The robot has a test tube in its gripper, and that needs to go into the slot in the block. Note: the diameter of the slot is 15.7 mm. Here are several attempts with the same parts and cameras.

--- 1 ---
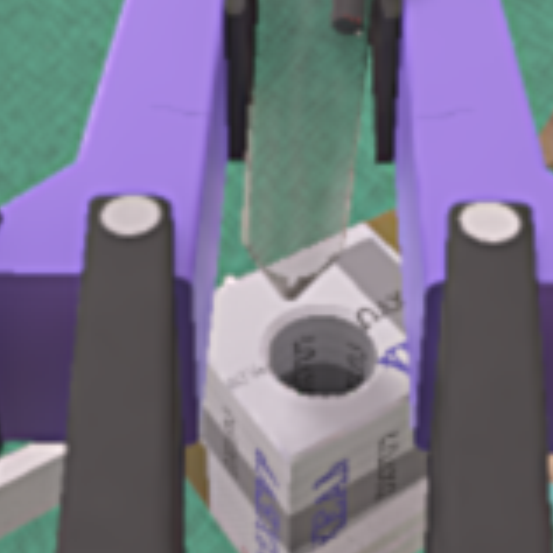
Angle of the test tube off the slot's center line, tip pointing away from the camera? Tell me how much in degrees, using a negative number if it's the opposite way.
8

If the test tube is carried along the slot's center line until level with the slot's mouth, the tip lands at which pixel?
(289,346)

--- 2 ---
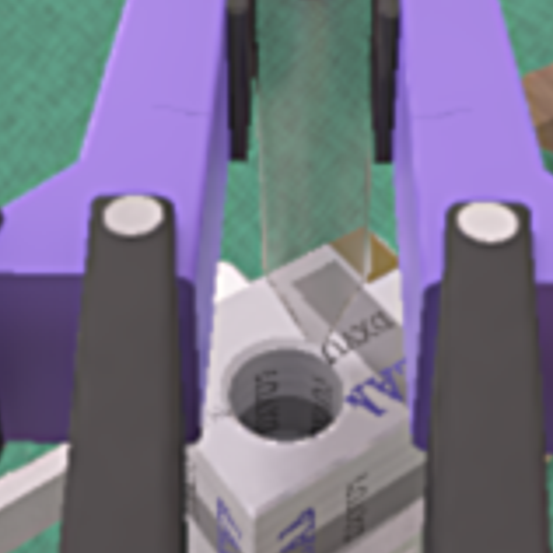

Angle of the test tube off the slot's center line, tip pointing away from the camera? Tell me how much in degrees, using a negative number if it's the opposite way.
-4

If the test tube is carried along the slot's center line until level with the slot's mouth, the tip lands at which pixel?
(316,373)

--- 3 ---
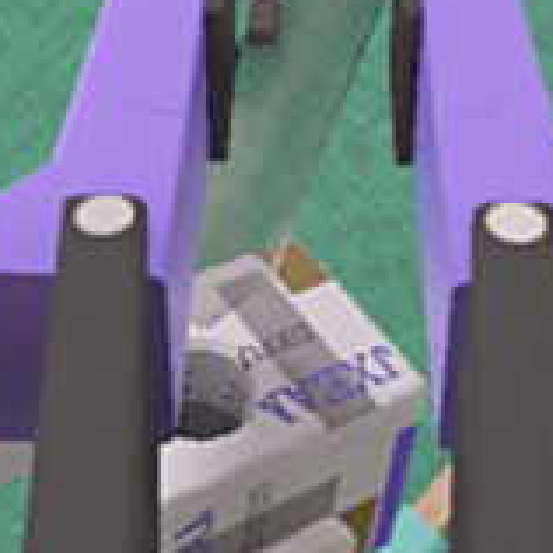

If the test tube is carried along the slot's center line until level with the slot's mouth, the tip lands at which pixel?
(196,356)

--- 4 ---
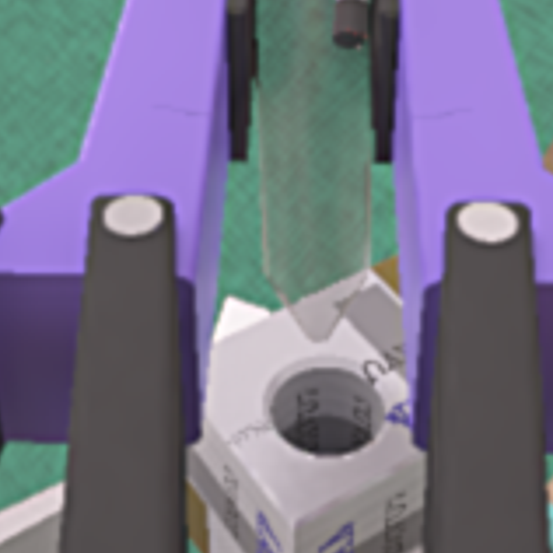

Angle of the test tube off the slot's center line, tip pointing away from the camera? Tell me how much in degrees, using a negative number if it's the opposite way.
-1

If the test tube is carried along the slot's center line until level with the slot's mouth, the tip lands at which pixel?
(316,393)

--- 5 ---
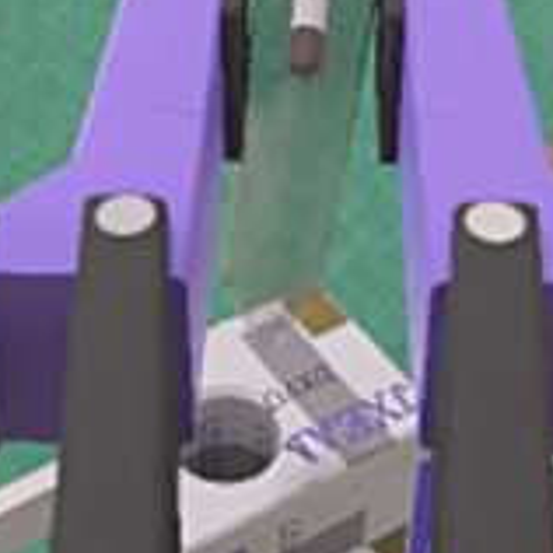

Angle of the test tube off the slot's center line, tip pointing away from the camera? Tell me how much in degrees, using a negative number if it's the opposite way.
-2

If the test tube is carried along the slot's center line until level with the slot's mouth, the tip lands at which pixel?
(262,443)

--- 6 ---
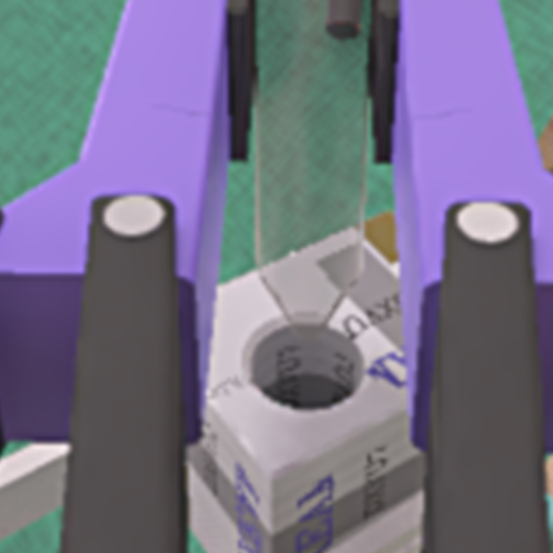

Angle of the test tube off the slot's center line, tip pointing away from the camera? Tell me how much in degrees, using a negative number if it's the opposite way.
0

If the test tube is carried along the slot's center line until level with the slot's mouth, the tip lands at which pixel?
(307,359)

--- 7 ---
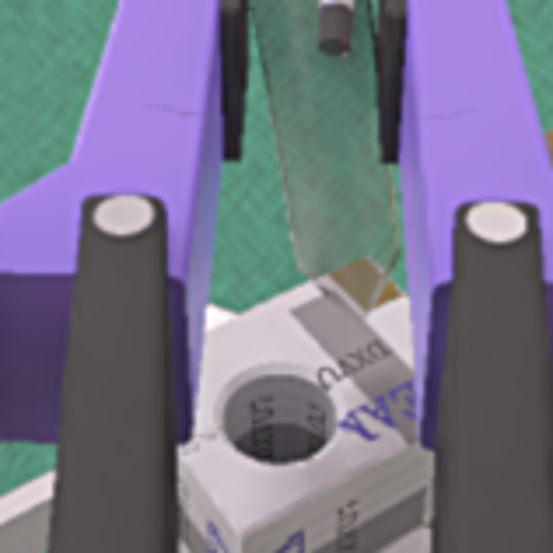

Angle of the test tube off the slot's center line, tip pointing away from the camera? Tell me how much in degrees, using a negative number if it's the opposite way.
4

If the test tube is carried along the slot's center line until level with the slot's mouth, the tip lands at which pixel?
(354,370)

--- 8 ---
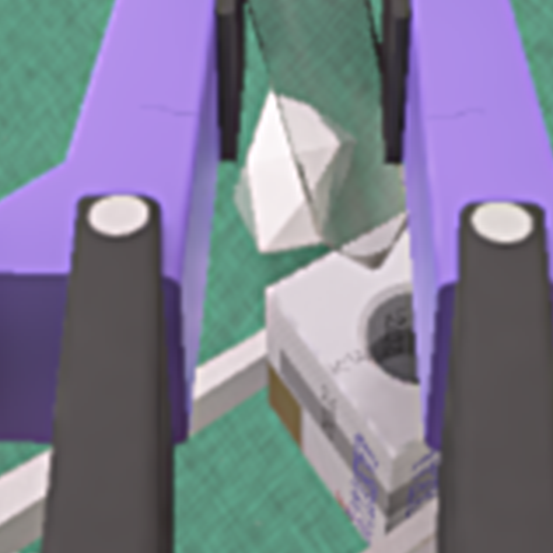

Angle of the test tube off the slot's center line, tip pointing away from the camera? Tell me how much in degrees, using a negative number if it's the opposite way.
3

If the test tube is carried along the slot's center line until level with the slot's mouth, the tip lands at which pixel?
(368,320)
